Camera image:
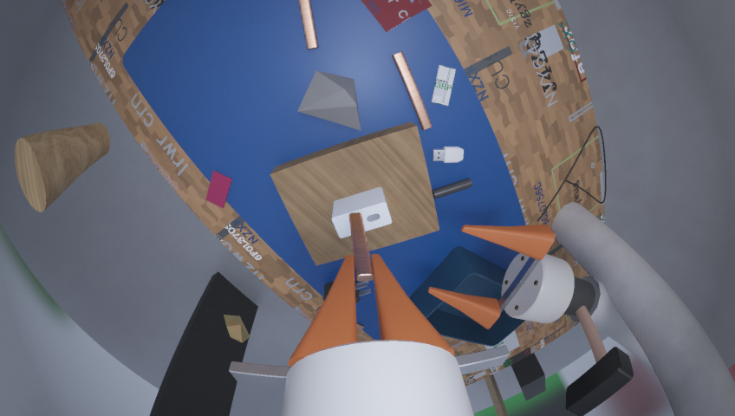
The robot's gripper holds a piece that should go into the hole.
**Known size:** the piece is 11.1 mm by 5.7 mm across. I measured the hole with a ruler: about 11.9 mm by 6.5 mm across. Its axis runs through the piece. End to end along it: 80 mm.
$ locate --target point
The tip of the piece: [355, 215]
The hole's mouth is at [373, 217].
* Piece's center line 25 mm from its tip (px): [357, 230]

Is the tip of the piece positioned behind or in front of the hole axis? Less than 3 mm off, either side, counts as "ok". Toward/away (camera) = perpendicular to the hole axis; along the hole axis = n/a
In front

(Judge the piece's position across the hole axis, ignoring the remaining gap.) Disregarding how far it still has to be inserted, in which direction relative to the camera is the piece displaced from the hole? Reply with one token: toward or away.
toward

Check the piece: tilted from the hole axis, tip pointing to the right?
No

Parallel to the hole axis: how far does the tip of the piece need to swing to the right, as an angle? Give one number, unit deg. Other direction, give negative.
+3

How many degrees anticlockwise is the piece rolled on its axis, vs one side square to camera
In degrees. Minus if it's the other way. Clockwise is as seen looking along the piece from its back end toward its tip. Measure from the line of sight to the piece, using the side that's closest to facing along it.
-6
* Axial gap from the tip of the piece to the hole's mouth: 3.4 mm
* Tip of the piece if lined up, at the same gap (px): [373, 219]

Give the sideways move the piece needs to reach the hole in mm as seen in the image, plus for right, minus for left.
+15.1 mm
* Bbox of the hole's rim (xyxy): [366, 213, 379, 221]
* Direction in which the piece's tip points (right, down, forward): [-0.10, -0.45, 0.89]
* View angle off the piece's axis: 29 degrees

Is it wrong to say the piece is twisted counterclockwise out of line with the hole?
Yes

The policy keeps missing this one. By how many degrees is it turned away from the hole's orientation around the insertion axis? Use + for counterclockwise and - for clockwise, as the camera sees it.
-17°
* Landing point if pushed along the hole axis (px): [355, 213]
